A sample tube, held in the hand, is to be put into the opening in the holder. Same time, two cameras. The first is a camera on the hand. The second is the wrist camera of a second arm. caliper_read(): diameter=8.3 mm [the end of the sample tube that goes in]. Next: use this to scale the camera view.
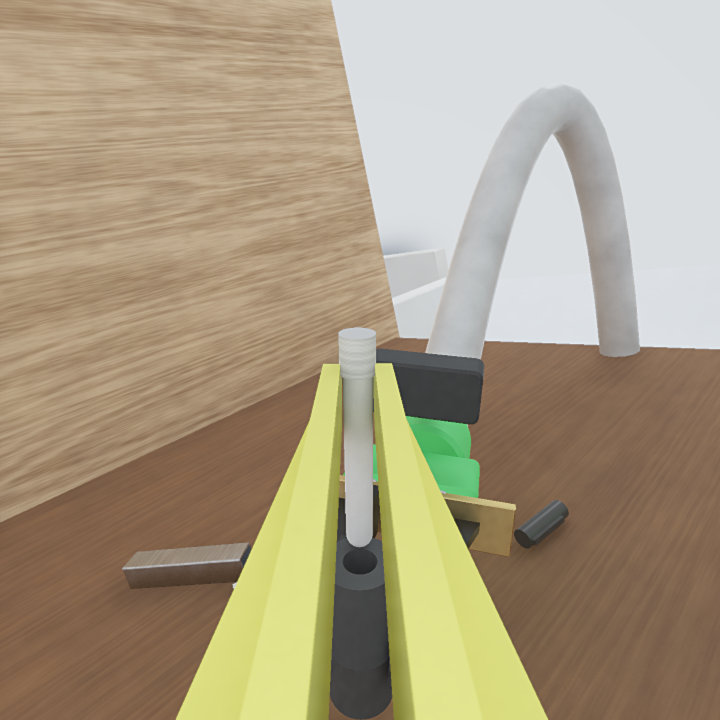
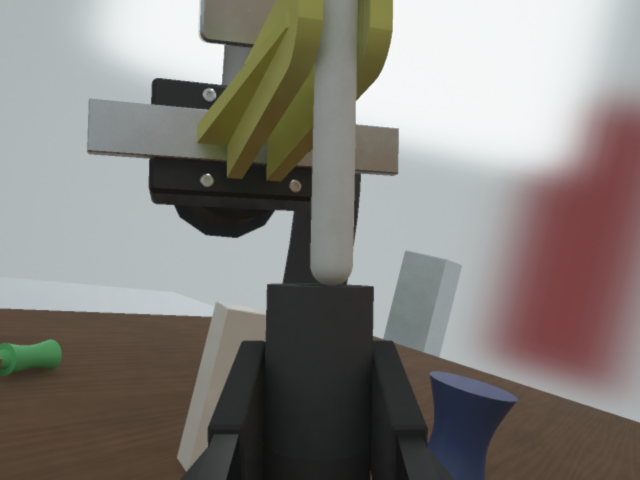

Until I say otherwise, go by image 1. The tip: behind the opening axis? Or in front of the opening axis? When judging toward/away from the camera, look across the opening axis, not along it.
Behind
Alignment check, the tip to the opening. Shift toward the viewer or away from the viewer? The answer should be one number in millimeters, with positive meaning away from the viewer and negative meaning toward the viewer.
-7.4
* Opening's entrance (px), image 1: (360, 561)
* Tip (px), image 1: (359, 543)
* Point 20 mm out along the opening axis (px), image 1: (359, 506)
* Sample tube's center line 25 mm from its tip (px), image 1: (358, 475)
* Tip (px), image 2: (331, 285)
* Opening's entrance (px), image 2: (320, 285)
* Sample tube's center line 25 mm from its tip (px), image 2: (333, 157)
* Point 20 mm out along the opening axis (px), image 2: (322, 188)
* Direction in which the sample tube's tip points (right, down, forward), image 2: [-0.02, 1.00, -0.03]
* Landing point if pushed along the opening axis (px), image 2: (331, 286)
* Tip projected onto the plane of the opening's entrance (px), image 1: (359, 543)
